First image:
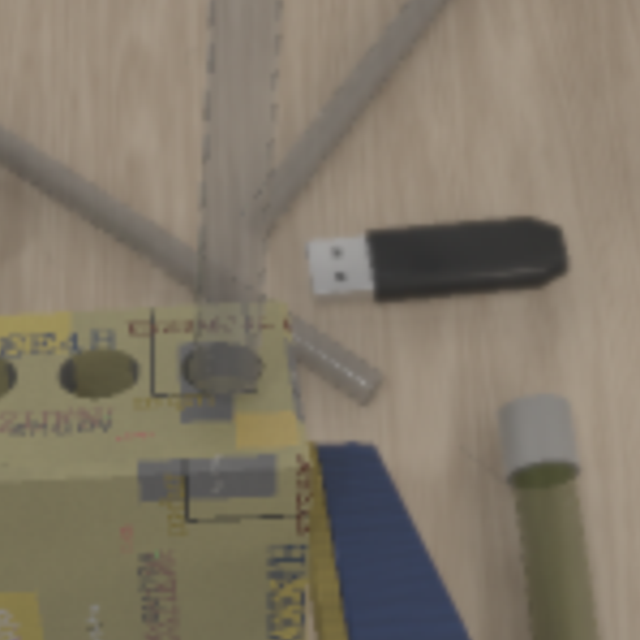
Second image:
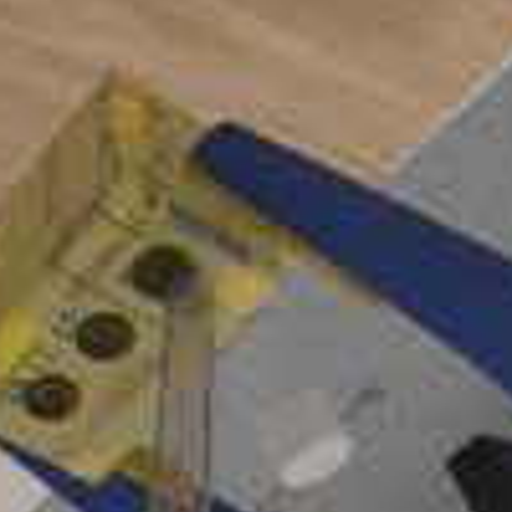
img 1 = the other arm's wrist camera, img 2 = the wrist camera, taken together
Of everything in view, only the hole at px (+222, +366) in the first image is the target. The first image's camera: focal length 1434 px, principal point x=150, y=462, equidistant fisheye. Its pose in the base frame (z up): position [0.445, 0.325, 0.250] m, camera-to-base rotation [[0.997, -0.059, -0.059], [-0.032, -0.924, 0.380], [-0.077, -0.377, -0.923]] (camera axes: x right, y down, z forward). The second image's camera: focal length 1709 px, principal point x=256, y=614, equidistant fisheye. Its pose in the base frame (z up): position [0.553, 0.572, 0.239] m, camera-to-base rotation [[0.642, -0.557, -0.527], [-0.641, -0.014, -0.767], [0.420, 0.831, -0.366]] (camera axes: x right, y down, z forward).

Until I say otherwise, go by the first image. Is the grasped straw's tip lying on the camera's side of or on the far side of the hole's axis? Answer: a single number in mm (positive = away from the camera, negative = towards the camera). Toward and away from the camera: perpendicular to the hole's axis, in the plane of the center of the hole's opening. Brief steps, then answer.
The first image: tip at x=224, y=380, hole at x=222, y=366
The second image: tip at x=191, y=297, hole at x=162, y=273
Let g be the gap along the axis, d the offset away from the first image's camera, and s the offset to the right in the first image
s ≈ 0.3 mm
In the first image it looks -1.4 mm out along the axis: 0.8 g + 0.6 d = -1.4
In the second image it looks 3.9 mm out along the axis: 0.57 g - 0.57 d - 0.6 s = 3.9
Solving: g = 2.1 mm, d = -5.1 mm
Answer: -5.1

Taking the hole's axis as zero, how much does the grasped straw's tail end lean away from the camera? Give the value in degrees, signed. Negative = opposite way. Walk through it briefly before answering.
Tip at x=224, y=380
30 mm back along its center line: x=240, y=111
If it were straight, that would be at x=217, y=132
The difference has a component of 26.4 px away from the camera
At about 4.63 px/mm, that's 26.4 / 4.63 = 5.7 mm
Its tail end leans asin(5.7 / 30) = 11° that way, so its tip points towards the camera
Answer: 11

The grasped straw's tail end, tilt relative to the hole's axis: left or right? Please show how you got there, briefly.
Tip at x=224, y=380
30 mm back along its center line: x=240, y=111
If it were straight, that would be at x=217, y=132
The difference has a component of 24.6 px right
At about 10.15 px/mm, that's 24.6 / 10.15 = 2.4 mm
Its tail end leans asin(2.4 / 30) = 5° that way, so its tip points left
Answer: Right
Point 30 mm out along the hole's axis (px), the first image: x=214, y=127
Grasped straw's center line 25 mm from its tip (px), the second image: x=186, y=377
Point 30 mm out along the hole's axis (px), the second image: x=175, y=403
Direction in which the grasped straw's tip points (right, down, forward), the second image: [-0.01, -0.58, 0.81]
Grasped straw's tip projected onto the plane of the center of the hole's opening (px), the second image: x=190, y=289
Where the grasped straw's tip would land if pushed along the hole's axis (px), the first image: x=225, y=395
